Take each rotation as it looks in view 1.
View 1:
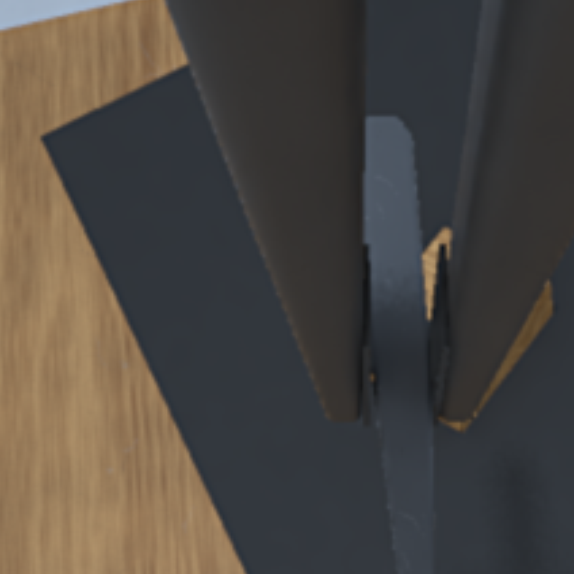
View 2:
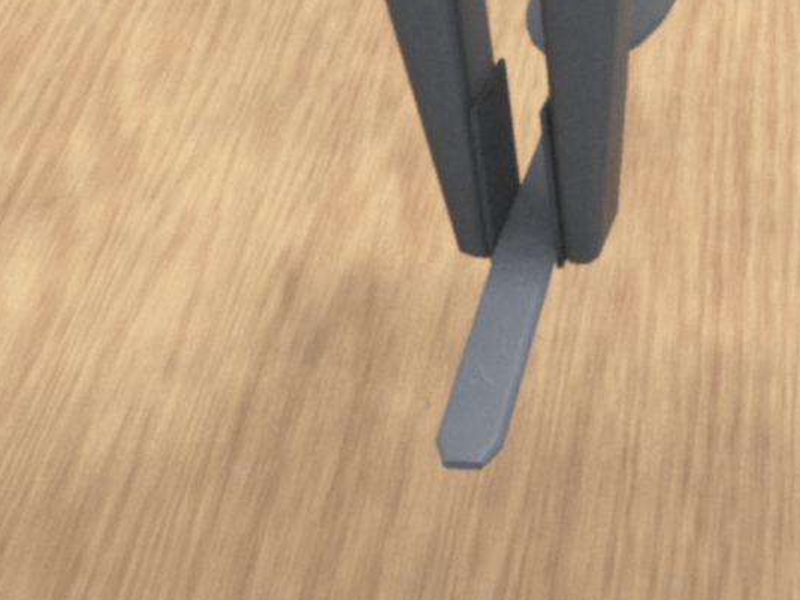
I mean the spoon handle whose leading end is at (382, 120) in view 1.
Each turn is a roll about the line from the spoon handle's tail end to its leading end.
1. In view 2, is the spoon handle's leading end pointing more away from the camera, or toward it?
Toward
